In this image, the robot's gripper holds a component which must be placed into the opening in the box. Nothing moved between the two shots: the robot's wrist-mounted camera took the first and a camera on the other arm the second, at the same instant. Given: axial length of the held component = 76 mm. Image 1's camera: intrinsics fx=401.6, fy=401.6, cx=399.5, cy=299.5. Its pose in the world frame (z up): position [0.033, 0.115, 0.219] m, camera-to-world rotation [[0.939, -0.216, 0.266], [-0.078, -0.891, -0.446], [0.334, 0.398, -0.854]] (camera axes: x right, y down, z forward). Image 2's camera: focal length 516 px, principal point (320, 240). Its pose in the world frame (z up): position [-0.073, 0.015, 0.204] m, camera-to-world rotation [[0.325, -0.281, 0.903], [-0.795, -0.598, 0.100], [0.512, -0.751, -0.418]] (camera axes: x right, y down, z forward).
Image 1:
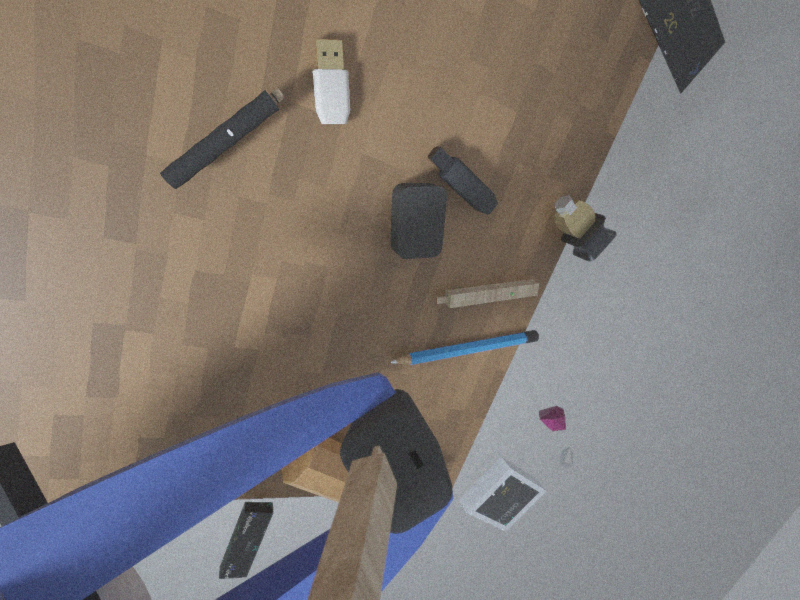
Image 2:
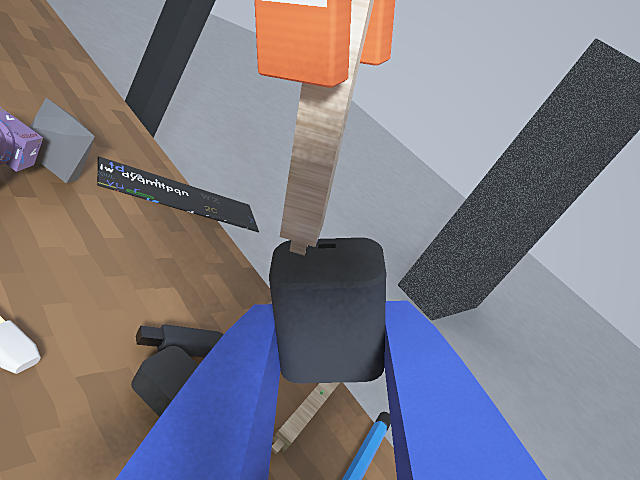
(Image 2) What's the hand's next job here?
Swing the component's rear end 11.1 degrees left and 14.9 degrees to the far side, pivoting on its tip. Twist it 11.9 degrees counterclockwise, as seen from its rear end. Shift the component 0.0079 m right and 0.0064 m to the far side. Then slide it straight in.
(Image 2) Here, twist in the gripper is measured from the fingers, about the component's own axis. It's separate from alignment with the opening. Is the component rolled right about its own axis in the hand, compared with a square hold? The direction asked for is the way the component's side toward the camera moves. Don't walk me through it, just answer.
yes
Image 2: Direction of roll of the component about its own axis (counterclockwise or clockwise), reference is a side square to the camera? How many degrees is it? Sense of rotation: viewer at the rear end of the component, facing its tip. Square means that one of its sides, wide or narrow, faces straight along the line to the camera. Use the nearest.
Unclear from this view: somewhere between 28.0 degrees clockwise and 1.0 degrees counterclockwise. I'd look again from closer, or from another side.
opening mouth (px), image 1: (416, 459)
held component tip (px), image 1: (379, 452)
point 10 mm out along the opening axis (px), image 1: (417, 473)
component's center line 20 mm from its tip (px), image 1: (366, 509)
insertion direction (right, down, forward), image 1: [0.00, 0.05, 1.00]
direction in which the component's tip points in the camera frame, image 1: [0.09, -0.25, 0.96]
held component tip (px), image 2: (297, 251)
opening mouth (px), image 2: (326, 245)
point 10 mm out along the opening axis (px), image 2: (325, 214)
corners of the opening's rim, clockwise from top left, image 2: (318, 244), (335, 243), (335, 247), (318, 248)
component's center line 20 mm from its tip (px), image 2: (308, 194)
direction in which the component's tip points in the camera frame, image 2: [-0.16, 0.68, 0.71]
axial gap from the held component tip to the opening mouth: 0.0030 m
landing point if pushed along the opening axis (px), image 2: (298, 260)
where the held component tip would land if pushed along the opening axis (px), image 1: (380, 449)
